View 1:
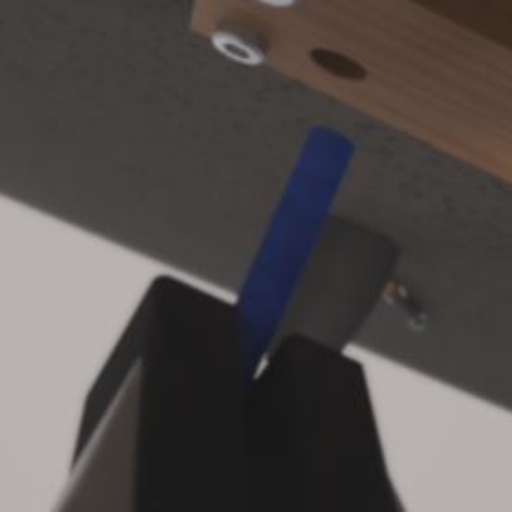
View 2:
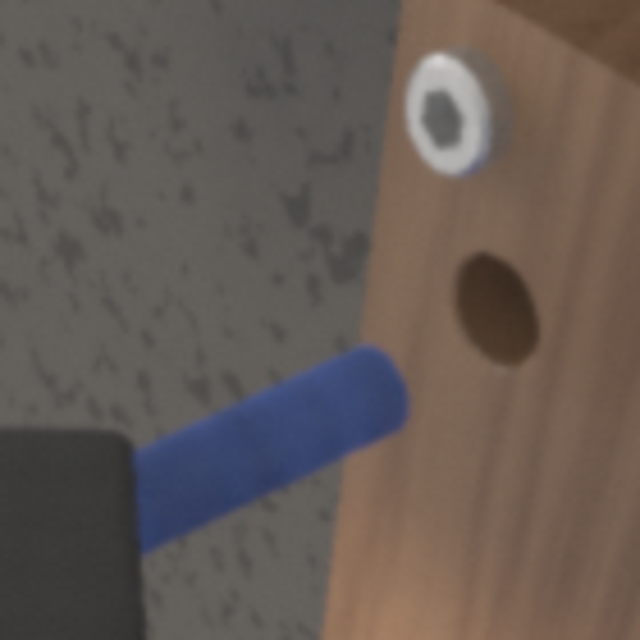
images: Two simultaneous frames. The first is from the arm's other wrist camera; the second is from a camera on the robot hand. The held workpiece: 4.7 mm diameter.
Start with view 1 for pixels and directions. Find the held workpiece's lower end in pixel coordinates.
(333, 137)

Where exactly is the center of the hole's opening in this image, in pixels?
(338, 65)

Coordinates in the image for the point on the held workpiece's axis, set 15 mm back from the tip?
(271, 278)

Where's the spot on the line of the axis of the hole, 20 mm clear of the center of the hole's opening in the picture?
(255, 255)

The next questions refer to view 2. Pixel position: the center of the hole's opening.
(493, 313)

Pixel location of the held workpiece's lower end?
(378, 389)

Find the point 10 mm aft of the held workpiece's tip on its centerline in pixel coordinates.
(218, 465)

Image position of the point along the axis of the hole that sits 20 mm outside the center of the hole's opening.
(169, 466)

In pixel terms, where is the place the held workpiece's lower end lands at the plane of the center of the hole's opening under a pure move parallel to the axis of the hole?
(473, 344)

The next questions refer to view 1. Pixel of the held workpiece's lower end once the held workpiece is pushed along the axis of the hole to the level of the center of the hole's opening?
(358, 79)

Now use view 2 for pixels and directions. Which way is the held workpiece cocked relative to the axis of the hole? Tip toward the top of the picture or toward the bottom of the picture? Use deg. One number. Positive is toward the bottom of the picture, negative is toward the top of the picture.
0

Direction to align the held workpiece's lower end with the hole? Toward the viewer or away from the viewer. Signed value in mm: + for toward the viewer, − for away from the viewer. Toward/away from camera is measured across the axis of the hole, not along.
+2.5

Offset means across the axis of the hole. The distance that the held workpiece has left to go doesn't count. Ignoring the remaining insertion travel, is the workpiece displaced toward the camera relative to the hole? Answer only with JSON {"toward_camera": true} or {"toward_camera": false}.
{"toward_camera": false}
